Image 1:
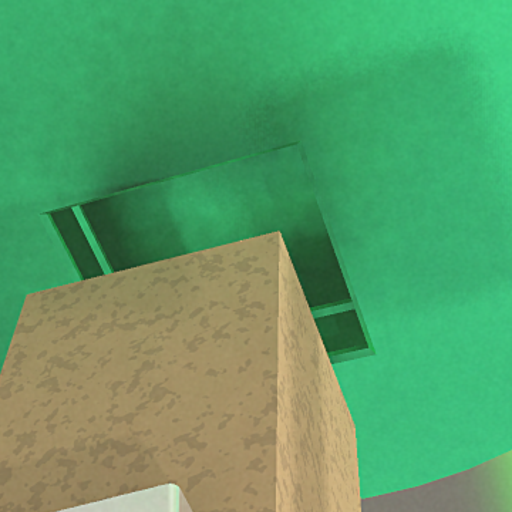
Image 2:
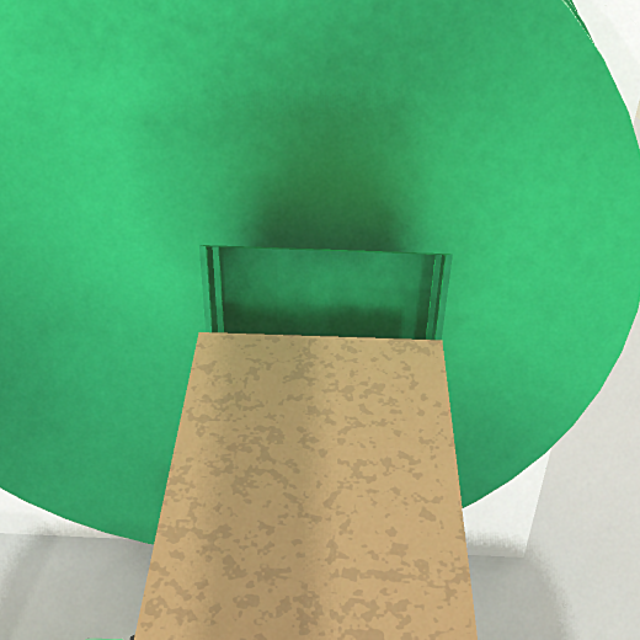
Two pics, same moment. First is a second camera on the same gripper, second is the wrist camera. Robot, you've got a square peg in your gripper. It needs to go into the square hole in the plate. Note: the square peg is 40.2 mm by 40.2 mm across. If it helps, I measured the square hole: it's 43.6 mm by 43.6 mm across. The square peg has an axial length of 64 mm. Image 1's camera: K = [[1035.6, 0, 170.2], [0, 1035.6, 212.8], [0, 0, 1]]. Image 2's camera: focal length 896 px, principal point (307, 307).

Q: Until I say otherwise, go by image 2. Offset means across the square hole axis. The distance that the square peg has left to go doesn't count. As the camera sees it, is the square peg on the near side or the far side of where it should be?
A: the far side
